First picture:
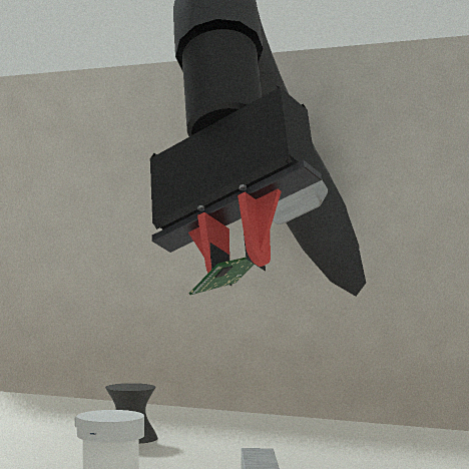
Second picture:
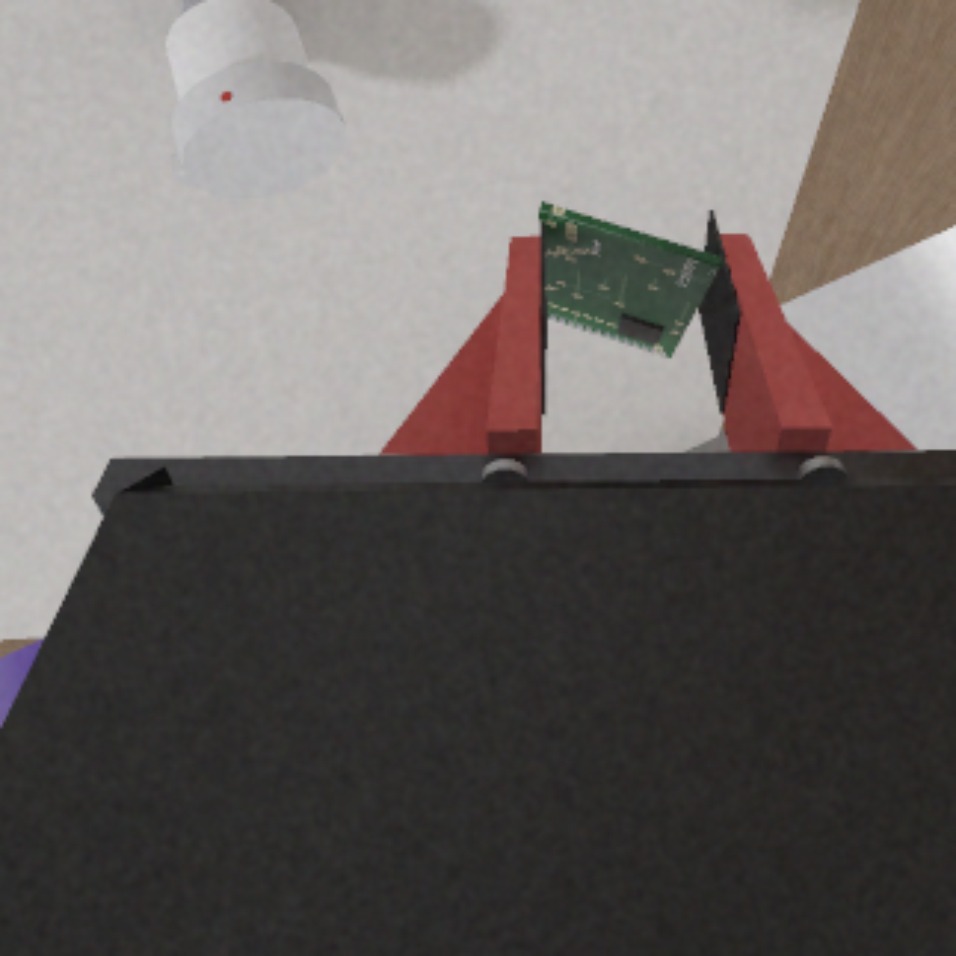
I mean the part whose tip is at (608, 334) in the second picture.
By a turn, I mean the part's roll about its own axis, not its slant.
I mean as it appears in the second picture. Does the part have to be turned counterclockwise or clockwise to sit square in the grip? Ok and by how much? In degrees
19° counterclockwise
